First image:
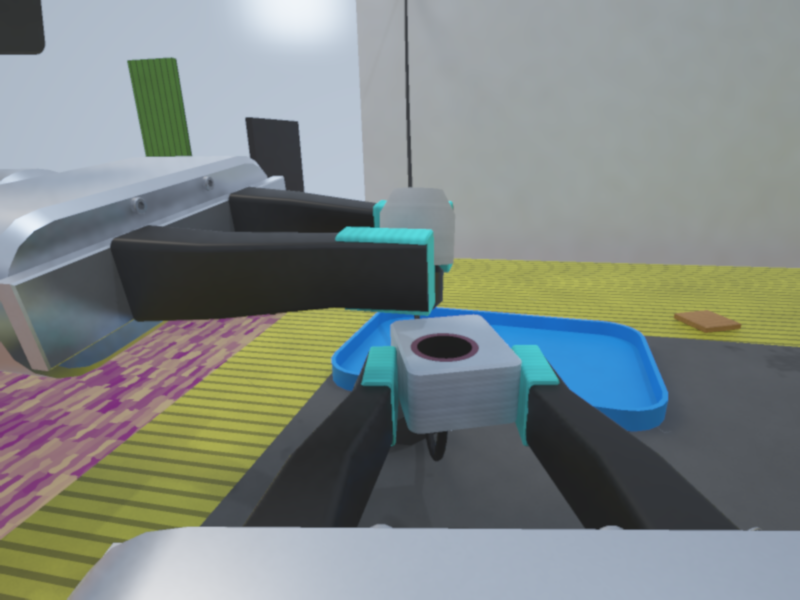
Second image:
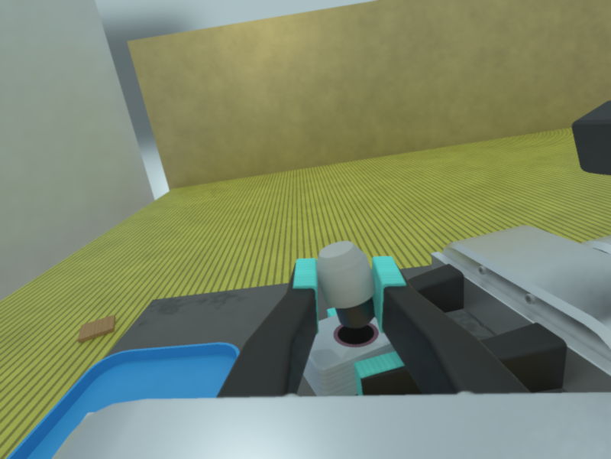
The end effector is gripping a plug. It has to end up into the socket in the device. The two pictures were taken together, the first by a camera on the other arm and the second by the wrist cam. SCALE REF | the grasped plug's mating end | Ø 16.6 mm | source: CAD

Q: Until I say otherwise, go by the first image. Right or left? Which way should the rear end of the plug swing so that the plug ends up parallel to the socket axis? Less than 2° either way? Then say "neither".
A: neither
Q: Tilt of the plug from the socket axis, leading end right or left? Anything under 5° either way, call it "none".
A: none
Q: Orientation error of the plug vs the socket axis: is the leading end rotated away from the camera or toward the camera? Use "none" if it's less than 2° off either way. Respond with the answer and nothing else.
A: toward
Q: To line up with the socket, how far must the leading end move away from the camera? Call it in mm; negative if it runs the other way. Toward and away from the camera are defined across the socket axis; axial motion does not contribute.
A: 0
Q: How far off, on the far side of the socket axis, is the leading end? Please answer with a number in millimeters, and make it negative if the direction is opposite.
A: 0
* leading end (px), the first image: (415, 307)
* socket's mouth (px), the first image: (444, 346)
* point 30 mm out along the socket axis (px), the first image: (445, 252)
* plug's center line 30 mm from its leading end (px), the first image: (417, 207)
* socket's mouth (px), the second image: (355, 333)
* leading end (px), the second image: (358, 320)
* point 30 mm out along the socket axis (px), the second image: (349, 276)
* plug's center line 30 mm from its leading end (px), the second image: (339, 260)
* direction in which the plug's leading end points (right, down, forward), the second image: [0.31, 0.89, 0.33]
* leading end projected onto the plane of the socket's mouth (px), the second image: (361, 344)
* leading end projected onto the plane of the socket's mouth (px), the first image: (415, 346)
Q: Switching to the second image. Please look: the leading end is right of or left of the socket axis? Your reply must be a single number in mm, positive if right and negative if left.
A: 2
